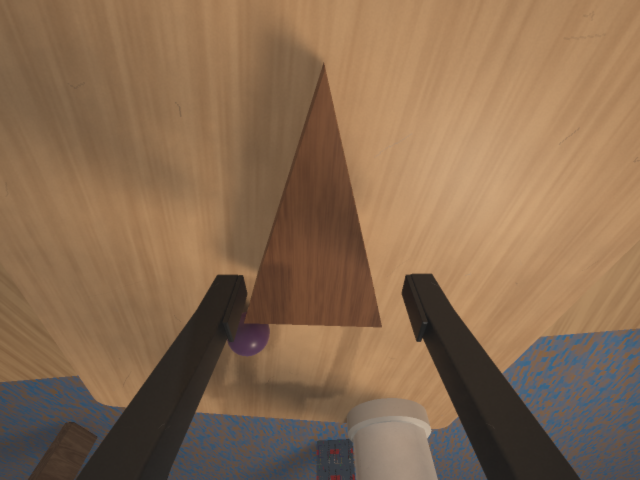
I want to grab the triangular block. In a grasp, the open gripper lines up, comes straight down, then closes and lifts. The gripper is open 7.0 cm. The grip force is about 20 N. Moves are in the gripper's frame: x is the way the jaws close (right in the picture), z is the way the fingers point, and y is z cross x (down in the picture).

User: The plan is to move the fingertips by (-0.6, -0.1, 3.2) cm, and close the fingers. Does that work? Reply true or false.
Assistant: true
